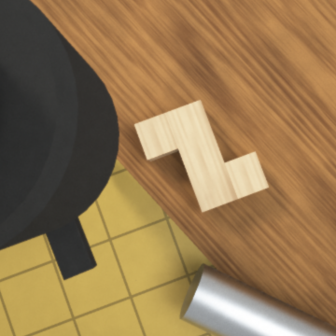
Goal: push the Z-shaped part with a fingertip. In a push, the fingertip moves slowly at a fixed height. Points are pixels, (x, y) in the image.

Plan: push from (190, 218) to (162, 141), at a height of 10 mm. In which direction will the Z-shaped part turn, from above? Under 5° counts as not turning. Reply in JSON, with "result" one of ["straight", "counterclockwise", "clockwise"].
{"result": "clockwise"}
